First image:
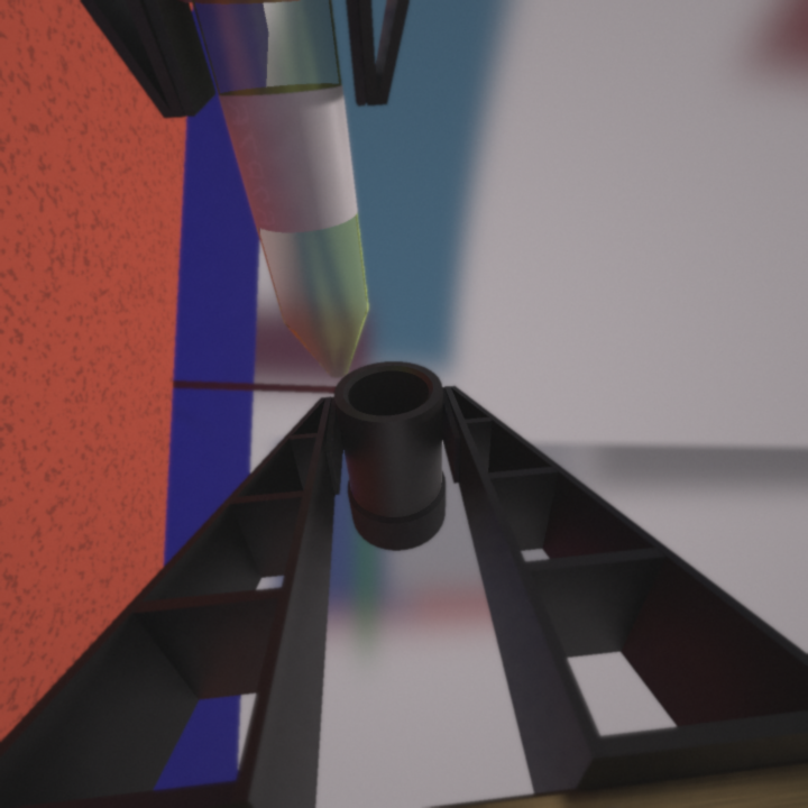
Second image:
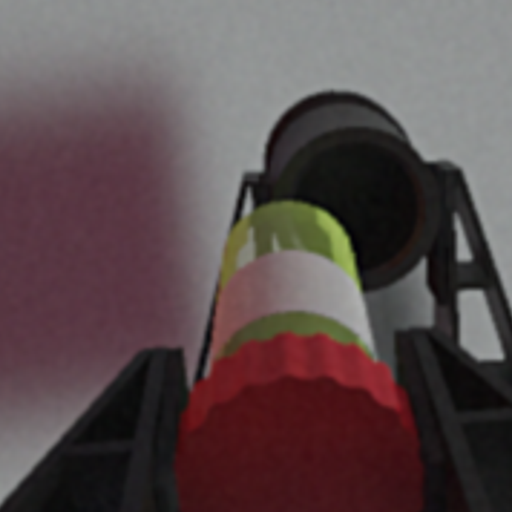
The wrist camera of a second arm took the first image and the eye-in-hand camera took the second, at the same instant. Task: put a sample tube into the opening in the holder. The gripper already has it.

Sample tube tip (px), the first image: x=338, y=372
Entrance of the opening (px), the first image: x=388, y=388
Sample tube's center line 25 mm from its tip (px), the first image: x=322, y=293
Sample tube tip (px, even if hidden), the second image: x=284, y=226
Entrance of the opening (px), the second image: x=356, y=212
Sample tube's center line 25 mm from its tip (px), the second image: x=287, y=275
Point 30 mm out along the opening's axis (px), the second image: x=371, y=249
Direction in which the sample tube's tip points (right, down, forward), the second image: [-0.06, -0.41, 0.91]
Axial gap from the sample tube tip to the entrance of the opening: 7 mm
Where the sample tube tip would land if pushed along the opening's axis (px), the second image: x=283, y=218
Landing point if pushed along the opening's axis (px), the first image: x=341, y=393
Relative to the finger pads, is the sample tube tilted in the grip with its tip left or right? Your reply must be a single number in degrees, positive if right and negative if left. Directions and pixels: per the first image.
0.6
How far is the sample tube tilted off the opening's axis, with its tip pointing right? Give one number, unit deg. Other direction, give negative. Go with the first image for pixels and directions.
0.9
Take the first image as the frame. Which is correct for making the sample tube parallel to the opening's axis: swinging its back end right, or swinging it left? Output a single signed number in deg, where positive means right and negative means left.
0.9
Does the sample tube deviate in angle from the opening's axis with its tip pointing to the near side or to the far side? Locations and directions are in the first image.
Far side
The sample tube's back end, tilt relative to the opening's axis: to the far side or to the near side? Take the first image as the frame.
Near side
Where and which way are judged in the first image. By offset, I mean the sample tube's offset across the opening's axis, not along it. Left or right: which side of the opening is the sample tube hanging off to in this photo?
left
